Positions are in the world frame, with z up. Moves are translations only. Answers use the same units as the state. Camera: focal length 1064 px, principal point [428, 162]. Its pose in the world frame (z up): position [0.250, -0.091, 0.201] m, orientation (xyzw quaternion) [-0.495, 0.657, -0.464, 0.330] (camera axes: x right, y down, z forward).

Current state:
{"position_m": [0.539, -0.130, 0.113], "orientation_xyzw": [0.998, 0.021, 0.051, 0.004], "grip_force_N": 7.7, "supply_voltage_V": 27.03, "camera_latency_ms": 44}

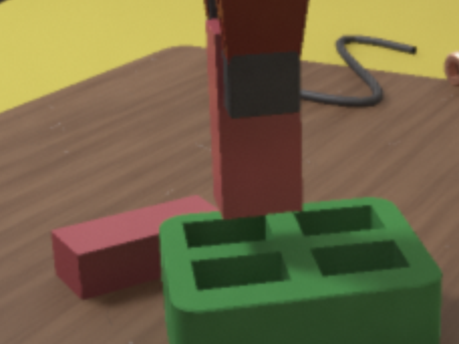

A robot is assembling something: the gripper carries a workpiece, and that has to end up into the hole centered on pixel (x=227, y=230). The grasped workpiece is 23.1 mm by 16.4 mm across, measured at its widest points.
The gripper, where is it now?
[0.539, -0.130, 0.113]
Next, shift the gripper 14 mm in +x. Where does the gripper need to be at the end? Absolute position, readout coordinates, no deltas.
[0.553, -0.130, 0.113]
